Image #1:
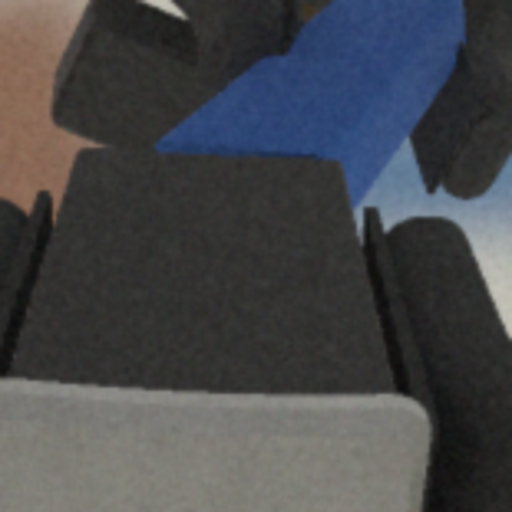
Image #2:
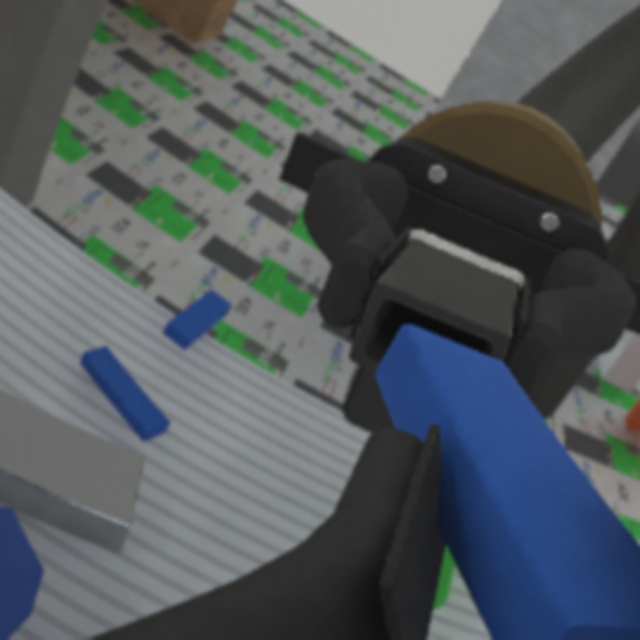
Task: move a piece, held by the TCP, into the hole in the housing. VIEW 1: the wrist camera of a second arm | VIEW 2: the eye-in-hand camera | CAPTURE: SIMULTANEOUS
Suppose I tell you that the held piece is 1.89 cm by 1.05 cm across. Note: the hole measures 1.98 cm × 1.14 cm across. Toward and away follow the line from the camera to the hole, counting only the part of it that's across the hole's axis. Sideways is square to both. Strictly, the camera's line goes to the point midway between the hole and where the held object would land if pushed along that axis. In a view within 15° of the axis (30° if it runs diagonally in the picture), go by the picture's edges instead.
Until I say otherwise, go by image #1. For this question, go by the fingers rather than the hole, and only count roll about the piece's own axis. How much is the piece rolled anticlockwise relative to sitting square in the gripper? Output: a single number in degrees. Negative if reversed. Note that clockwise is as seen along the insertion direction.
-33

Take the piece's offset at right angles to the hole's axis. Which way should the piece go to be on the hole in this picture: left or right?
left

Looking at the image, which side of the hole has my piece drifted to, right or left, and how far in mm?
Right, 3 mm

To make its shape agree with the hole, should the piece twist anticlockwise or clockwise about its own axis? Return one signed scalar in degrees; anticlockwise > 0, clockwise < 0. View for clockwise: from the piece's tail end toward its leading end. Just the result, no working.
+8

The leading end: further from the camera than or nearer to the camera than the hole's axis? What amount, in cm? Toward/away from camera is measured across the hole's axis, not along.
0.1 cm further

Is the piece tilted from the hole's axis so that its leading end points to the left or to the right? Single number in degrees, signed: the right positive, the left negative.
-24

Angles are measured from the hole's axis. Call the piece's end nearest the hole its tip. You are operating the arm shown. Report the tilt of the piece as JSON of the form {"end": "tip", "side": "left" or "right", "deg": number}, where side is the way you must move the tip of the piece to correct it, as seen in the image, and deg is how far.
{"end": "tip", "side": "right", "deg": 24}
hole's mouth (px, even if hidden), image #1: (207, 226)
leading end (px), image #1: (241, 194)
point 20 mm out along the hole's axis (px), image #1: (211, 138)
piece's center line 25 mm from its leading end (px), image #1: (324, 107)
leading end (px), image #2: (441, 371)
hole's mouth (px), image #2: (427, 350)
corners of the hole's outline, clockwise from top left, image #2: (383, 296), (495, 343), (471, 401), (361, 354)
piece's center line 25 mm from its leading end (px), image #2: (494, 466)
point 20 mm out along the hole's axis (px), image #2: (408, 396)
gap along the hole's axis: 1.0 cm
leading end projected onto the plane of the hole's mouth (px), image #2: (448, 350)
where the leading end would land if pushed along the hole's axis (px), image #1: (242, 240)

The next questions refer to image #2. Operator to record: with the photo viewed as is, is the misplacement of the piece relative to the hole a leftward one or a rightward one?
Rightward

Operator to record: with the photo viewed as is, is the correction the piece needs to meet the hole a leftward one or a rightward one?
Leftward
